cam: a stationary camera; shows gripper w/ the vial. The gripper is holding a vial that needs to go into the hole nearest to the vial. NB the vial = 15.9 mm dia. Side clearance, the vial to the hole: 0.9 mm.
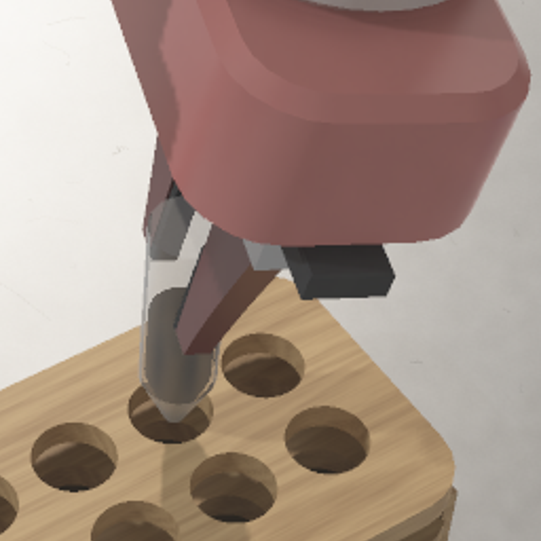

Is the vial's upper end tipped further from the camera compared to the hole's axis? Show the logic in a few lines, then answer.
If it were straight, the vial would be seen about 39° from end-on
It's seen about 37° from end-on
Its upper end leans 39 - 37 = 2° nearer to the camera, so its tip points further from the camera
Answer: no
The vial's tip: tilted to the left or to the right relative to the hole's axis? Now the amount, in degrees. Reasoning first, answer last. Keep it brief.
Tip at [173, 415]
50 mm back along its center line: [187, 257]
If it were straight, that would be at [184, 250]
The difference has a component of 3.3 px to the right
At about 5.28 px/mm, that's 3.3 / 5.28 = 0.6 mm
Its upper end leans asin(0.6 / 50) = 1° that way, so its tip points to the left
Answer: 1° left
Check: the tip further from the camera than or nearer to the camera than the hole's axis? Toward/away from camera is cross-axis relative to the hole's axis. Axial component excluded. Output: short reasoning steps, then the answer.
Tip at [173, 415], hole at [170, 410]
Gap along the axis ≈ 1.1 mm
Pushed straight in, it lands at [173, 418]
Its miss has a component of 8.2 px nearer to the camera
Scale that way ≈ 3.8 px/mm
Offset = 8.2 / 3.8 = 2.2 mm
Answer: nearer
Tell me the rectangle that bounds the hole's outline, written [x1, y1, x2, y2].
[127, 377, 213, 443]
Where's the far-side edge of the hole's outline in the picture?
[172, 377]
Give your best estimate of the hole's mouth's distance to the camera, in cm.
48.0 cm
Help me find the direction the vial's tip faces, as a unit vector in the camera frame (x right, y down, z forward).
[-0.05, 0.66, 0.75]
